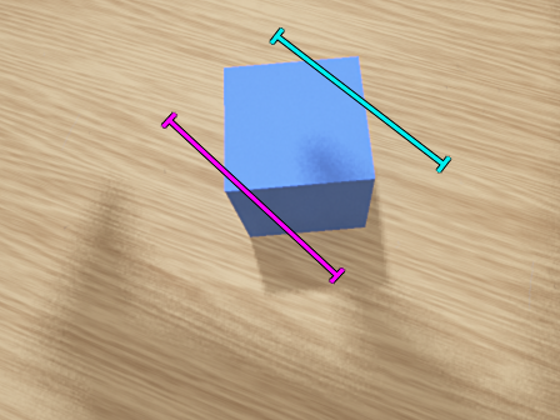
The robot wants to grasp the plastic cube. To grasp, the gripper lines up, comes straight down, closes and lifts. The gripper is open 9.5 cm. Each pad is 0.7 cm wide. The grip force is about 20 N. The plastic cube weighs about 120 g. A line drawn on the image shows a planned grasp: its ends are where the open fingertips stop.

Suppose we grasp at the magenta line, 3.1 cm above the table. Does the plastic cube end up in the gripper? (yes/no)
no
